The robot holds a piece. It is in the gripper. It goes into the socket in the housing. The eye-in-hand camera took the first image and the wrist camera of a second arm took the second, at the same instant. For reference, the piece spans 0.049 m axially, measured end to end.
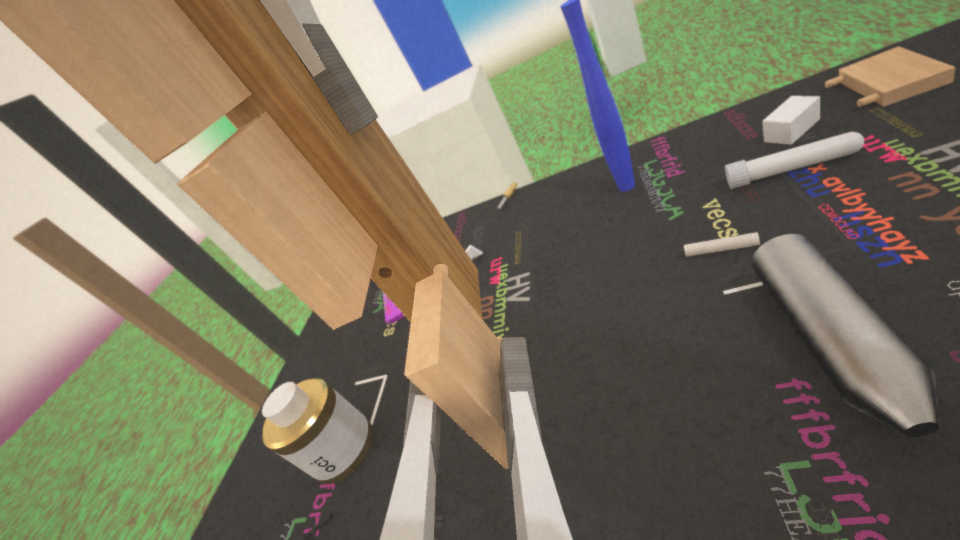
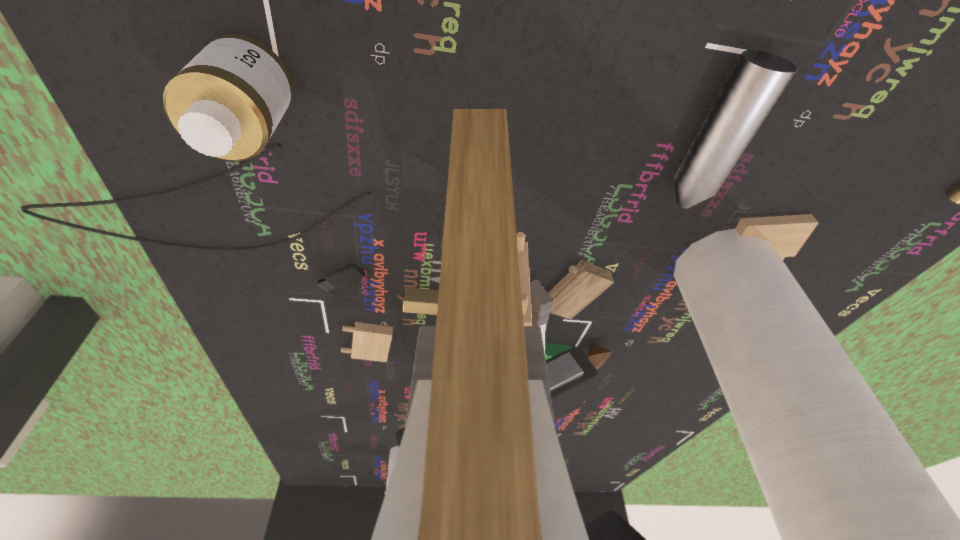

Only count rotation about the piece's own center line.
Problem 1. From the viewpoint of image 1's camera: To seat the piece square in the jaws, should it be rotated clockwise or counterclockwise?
Clockwise
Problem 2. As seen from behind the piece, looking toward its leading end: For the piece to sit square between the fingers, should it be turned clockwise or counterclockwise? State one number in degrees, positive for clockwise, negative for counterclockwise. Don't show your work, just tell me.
30
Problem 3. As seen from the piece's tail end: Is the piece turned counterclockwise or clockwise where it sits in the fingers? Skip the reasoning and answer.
Counterclockwise
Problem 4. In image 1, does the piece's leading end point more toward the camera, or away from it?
Away
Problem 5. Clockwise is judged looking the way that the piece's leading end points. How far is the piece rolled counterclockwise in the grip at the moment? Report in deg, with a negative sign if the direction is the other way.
30
